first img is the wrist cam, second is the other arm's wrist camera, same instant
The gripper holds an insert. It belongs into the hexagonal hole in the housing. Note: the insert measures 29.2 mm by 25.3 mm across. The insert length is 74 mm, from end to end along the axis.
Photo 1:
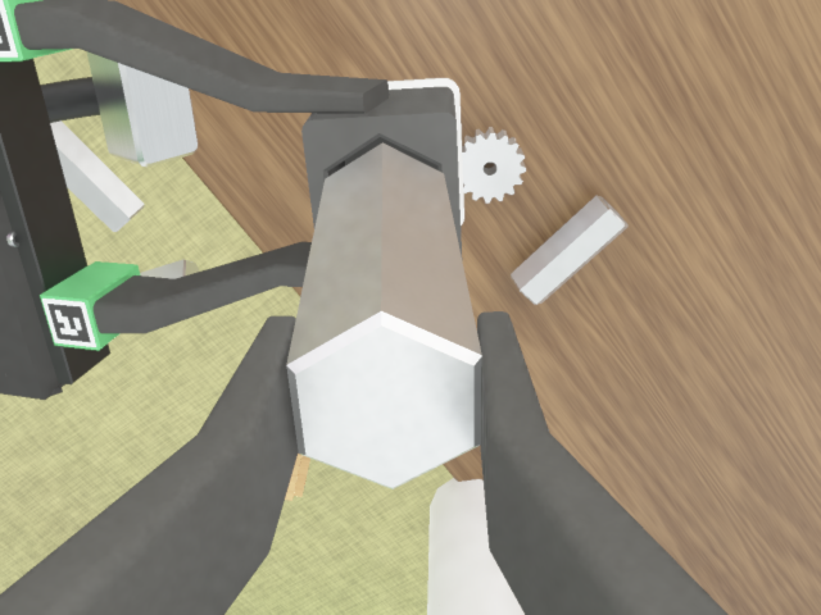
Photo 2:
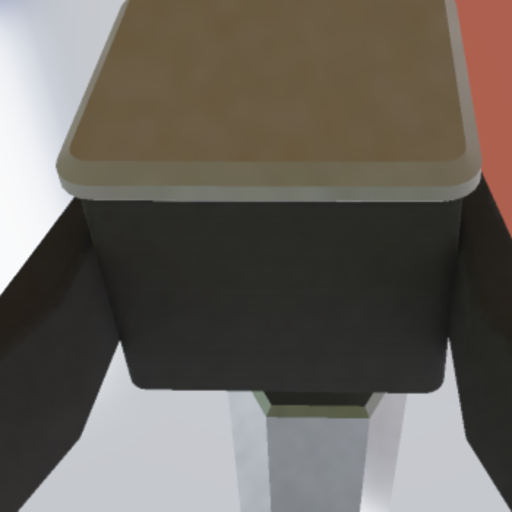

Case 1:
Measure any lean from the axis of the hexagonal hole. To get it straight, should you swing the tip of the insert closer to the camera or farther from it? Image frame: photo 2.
farther
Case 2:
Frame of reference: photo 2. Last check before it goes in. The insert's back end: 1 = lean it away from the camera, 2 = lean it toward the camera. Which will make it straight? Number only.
2
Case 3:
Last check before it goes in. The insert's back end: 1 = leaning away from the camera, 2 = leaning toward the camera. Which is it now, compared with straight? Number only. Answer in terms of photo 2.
1
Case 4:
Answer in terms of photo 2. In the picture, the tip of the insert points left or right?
right
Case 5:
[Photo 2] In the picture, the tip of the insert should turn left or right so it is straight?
left
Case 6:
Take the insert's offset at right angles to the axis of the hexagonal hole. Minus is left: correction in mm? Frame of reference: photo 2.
-3.2 mm
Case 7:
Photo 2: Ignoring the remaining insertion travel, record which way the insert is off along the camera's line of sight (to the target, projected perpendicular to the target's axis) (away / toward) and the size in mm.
Away, 1.1 mm
